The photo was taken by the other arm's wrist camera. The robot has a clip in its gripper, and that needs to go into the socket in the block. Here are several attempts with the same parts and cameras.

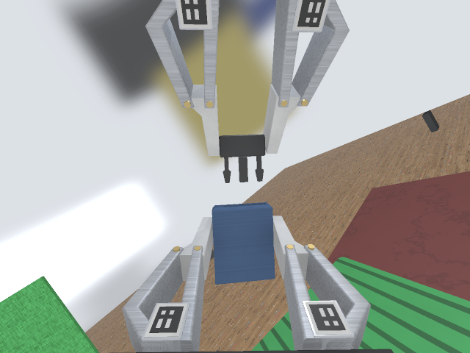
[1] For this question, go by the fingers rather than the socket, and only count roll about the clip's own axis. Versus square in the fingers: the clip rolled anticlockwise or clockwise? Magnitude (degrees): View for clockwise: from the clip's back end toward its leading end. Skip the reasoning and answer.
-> 0.0°
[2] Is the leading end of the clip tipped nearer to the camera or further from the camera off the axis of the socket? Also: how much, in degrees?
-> 0.0°

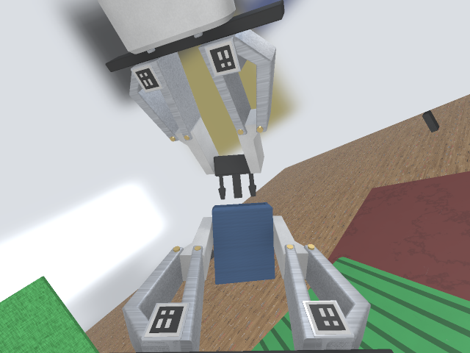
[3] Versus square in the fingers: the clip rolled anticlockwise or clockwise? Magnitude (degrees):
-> Anticlockwise, 27.6°
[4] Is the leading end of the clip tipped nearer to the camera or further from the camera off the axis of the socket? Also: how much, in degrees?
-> Nearer, 9.2°

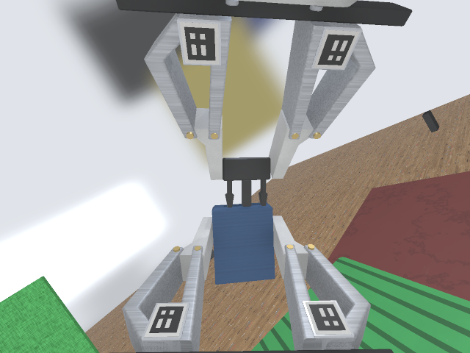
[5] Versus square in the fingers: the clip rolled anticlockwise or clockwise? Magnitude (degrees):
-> Anticlockwise, 4.2°
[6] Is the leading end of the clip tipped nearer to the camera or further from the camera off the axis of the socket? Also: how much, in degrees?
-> Further, 4.0°

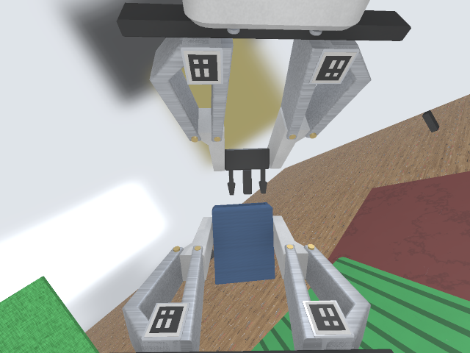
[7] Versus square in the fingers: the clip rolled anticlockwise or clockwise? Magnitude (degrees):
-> 0.0°
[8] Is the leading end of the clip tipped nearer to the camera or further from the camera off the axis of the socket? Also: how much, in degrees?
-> Further, 5.3°

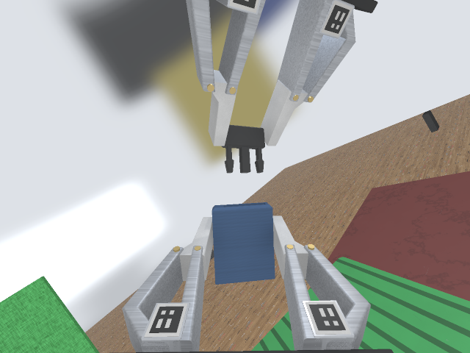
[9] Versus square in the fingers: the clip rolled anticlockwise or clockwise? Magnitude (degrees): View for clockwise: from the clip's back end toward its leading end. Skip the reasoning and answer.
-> Anticlockwise, 0.2°
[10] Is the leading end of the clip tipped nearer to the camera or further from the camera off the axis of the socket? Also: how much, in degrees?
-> Nearer, 9.3°
